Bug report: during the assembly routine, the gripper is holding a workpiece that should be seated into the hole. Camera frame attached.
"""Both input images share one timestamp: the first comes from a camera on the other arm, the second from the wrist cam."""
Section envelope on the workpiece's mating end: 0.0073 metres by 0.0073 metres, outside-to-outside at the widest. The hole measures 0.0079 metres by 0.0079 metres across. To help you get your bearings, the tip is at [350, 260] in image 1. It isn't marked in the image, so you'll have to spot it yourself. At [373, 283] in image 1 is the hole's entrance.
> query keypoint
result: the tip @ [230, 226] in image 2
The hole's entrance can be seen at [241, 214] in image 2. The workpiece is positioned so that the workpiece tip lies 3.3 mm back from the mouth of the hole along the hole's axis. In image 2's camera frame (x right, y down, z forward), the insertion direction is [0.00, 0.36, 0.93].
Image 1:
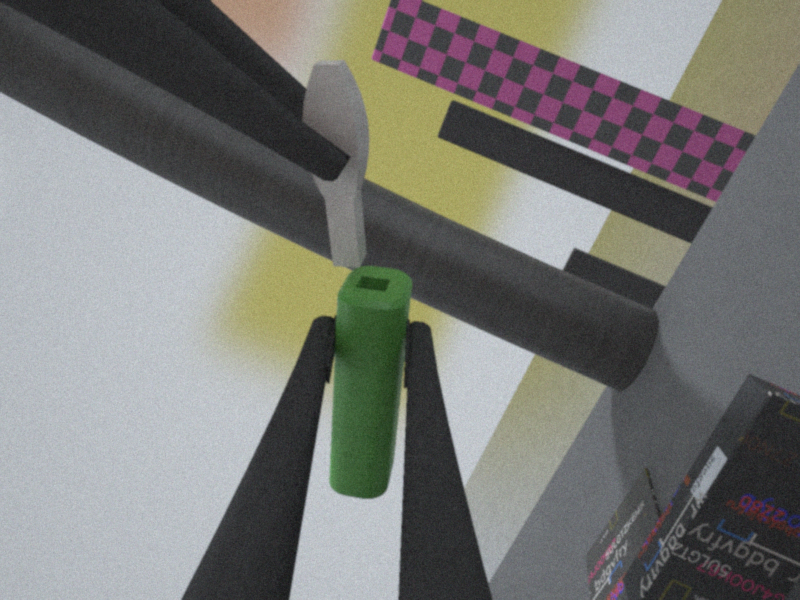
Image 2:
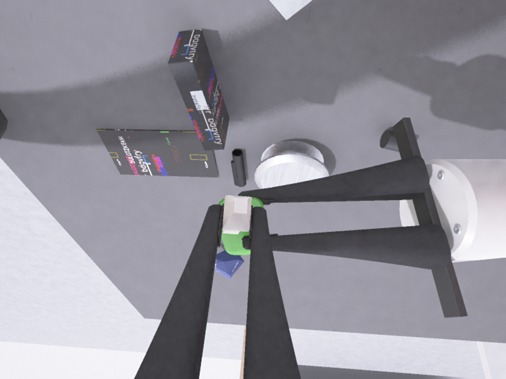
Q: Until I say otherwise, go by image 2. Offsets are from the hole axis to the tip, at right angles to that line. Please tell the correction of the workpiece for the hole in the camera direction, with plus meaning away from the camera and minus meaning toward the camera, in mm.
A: +6.7 mm
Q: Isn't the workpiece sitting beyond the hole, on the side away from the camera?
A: No
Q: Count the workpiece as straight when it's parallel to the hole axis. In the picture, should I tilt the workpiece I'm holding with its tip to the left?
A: No
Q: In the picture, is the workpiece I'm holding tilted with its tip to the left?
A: Yes
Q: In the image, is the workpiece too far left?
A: Yes
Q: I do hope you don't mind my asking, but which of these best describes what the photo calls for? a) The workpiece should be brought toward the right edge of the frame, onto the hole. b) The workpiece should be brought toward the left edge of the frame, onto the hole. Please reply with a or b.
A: a
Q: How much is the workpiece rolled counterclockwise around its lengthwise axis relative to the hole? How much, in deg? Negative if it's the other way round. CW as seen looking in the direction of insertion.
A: -3.4
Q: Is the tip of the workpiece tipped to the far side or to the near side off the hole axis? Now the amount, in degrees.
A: far side, 7.7 deg
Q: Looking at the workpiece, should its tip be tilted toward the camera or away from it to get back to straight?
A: toward
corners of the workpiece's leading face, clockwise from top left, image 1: [341, 253], [366, 255], [359, 268], [333, 266]
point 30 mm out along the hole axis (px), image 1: [381, 170]
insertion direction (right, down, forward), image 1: [-0.08, 0.90, 0.43]
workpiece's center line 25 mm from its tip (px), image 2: [235, 217]
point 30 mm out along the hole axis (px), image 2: [239, 193]
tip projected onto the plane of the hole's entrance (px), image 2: [231, 228]
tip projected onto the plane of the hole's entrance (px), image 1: [349, 272]
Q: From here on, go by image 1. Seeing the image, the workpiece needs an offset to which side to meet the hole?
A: The right
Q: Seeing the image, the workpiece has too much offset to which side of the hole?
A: The left
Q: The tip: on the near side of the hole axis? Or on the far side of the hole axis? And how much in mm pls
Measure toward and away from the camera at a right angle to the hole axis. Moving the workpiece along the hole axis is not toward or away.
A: far side, 6.4 mm
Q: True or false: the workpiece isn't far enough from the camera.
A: False
